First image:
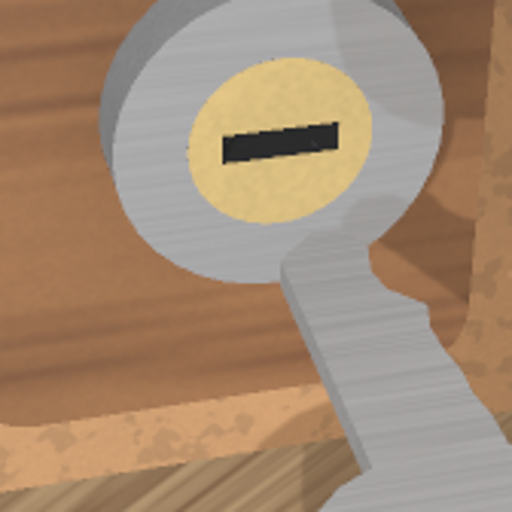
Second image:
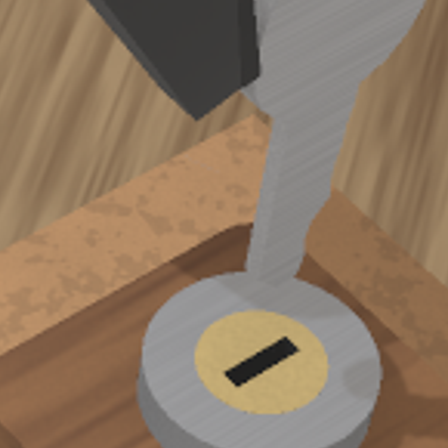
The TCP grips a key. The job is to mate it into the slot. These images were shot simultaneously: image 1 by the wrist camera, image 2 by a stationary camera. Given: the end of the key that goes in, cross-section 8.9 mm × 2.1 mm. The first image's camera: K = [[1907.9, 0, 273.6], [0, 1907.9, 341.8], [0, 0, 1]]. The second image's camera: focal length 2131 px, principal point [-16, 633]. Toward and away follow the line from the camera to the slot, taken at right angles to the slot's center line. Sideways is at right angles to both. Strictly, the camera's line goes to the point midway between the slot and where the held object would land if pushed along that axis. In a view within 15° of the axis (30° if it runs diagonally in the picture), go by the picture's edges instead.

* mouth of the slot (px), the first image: [280, 142]
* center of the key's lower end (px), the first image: [329, 241]
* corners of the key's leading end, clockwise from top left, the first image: [311, 232], [347, 227], [346, 250], [311, 255]
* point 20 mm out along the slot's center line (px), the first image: [352, 287]
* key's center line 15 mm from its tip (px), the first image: [389, 365]
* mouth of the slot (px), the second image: [261, 361]
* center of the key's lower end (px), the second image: [279, 275]
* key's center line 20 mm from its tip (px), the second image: [309, 136]
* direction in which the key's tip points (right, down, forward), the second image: [-0.03, 0.54, 0.84]
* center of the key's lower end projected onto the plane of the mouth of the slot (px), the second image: [261, 361]
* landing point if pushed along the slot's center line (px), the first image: [280, 142]
